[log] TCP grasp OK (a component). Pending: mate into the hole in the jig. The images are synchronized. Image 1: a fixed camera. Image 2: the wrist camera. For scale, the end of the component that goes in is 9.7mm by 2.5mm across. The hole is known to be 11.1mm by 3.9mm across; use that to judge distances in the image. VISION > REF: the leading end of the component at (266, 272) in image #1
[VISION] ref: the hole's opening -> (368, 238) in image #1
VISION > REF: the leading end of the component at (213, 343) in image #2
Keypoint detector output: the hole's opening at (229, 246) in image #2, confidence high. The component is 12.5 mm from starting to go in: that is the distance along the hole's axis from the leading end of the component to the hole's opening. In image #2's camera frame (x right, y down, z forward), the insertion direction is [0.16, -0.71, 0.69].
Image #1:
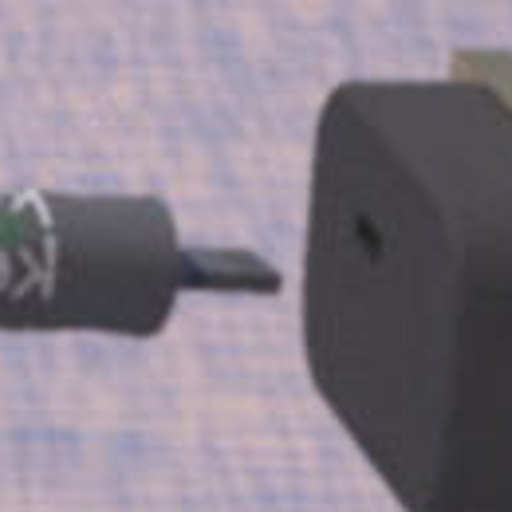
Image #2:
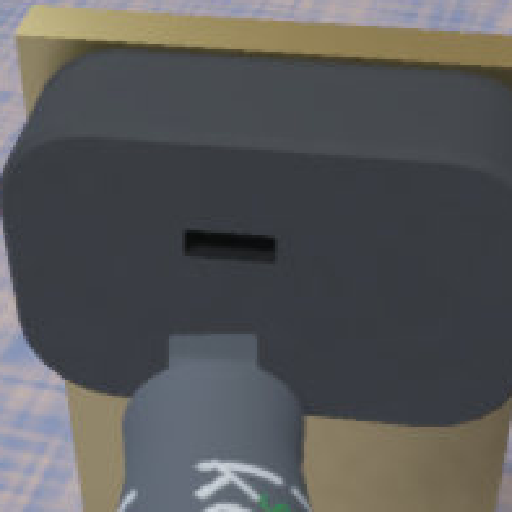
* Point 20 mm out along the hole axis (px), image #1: (208, 239)
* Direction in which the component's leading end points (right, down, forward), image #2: [-0.02, -0.62, 0.78]

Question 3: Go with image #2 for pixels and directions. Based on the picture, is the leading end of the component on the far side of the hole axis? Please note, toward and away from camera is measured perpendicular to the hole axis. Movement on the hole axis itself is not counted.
Yes

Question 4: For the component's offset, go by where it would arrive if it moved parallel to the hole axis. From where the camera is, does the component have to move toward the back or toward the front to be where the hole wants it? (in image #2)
front
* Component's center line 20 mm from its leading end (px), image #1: (116, 264)
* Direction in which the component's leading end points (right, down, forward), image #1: [0.87, 0.06, 0.49]
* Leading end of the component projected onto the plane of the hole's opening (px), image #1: (365, 271)

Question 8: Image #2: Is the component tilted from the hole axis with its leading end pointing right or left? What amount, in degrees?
Left, 8°

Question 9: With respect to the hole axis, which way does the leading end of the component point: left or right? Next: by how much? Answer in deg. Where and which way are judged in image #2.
Left, 8°
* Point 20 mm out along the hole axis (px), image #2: (199, 358)

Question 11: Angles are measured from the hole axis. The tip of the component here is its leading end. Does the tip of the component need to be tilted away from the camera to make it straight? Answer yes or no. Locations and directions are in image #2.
no

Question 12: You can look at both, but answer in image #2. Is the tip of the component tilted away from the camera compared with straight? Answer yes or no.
yes
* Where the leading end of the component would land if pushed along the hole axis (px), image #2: (231, 275)
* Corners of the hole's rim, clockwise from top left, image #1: (357, 208), (381, 237), (379, 268), (354, 238)

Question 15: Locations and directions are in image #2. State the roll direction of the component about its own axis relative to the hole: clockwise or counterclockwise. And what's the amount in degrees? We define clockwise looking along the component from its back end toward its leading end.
0°
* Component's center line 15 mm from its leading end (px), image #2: (213, 422)
